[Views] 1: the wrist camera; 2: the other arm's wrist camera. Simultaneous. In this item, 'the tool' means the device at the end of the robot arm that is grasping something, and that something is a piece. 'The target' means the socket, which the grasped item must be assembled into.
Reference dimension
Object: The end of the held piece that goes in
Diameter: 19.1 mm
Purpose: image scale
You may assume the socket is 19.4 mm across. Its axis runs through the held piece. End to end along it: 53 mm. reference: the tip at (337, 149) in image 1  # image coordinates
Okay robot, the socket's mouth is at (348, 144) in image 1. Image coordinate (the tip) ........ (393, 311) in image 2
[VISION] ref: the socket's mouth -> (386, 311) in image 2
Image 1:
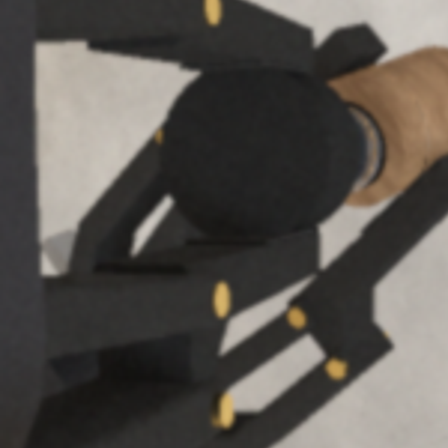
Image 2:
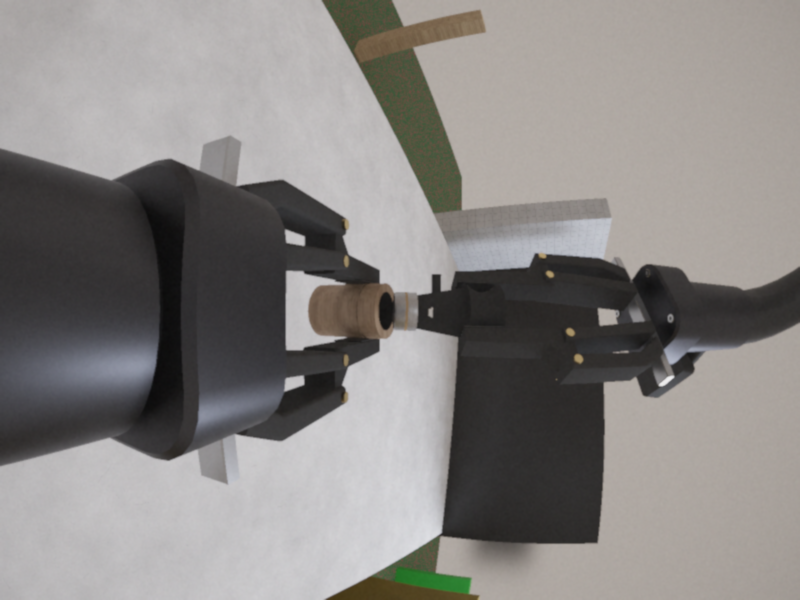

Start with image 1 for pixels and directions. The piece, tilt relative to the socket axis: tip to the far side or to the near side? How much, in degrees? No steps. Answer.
far side, 25 deg

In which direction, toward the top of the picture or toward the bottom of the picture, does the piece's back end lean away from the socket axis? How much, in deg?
up, 6 deg

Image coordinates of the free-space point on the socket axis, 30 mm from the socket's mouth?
(257, 186)

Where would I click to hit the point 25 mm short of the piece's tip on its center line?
(298, 151)

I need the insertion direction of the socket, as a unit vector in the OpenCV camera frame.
[0.58, -0.25, 0.77]

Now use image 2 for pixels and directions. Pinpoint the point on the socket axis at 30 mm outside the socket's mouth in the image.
(444, 311)

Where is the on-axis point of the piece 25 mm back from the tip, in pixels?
(443, 312)

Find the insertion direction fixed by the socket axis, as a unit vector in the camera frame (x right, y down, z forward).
[-0.92, 0.00, 0.38]

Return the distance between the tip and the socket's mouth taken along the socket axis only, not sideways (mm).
4.0 mm

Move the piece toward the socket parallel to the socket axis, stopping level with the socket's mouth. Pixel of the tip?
(386, 311)

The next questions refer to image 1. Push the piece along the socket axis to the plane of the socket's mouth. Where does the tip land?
(348, 144)
